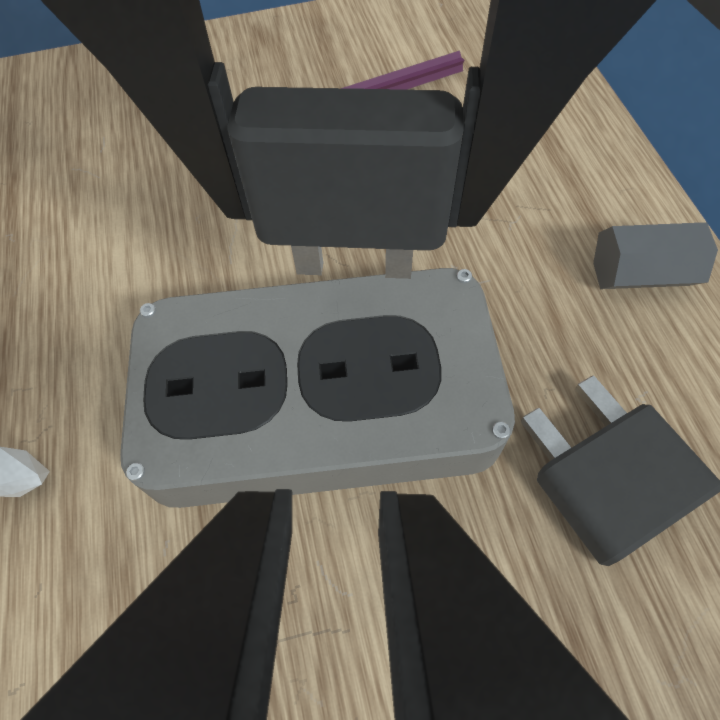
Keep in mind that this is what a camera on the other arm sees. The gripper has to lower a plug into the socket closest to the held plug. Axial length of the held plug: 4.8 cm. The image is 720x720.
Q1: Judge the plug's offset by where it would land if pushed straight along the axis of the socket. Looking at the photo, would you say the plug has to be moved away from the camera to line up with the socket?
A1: No
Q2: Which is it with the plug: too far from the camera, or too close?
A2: Too far from the camera, 5.4 mm.
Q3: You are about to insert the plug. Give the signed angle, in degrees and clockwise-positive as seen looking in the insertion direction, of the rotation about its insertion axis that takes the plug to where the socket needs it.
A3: -10°
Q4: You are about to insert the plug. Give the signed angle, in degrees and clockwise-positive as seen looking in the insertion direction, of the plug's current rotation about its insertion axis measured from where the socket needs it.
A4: +10°
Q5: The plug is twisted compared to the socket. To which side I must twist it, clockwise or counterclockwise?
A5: Counterclockwise
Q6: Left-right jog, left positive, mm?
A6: -2.7 mm
